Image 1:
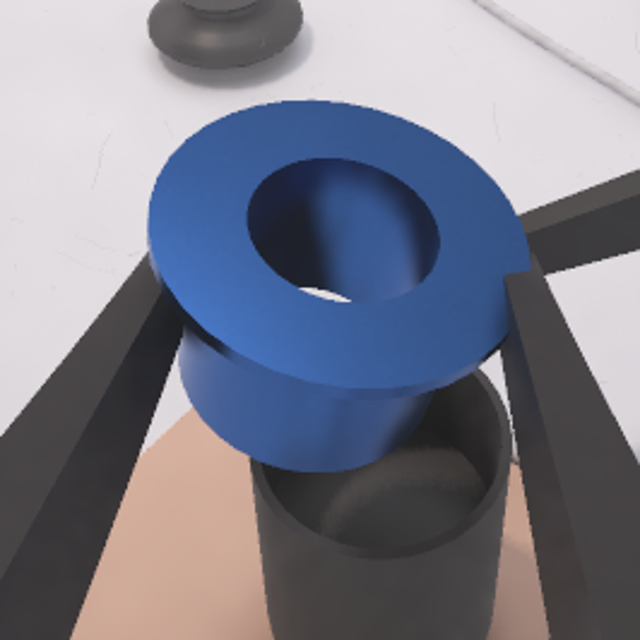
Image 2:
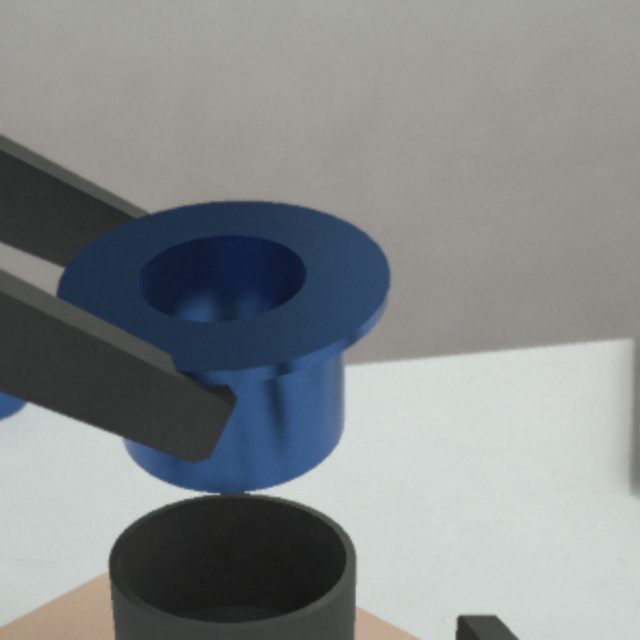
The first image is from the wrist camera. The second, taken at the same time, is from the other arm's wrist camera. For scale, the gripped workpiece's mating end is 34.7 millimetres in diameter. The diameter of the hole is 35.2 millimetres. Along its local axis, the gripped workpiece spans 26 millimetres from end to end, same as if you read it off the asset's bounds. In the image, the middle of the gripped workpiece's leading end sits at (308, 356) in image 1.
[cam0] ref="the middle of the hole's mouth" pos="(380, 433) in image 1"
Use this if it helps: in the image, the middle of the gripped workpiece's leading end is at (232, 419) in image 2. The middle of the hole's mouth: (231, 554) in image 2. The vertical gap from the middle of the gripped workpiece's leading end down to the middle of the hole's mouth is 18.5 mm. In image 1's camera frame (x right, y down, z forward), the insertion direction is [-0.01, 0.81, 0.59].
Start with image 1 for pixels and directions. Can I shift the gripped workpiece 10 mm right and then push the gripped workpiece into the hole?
Not yet. Swing the gripped workpiece's top 12 deg left, pivoting on its lower end. Then make that move, and push it straight in.
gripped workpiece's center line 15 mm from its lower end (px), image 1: (328, 282)
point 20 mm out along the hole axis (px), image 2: (227, 438)
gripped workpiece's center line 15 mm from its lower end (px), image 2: (226, 338)
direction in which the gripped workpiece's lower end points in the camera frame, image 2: [0.08, 0.79, 0.61]
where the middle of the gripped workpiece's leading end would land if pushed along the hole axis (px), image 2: (235, 521)
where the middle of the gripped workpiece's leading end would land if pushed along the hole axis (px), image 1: (313, 438)
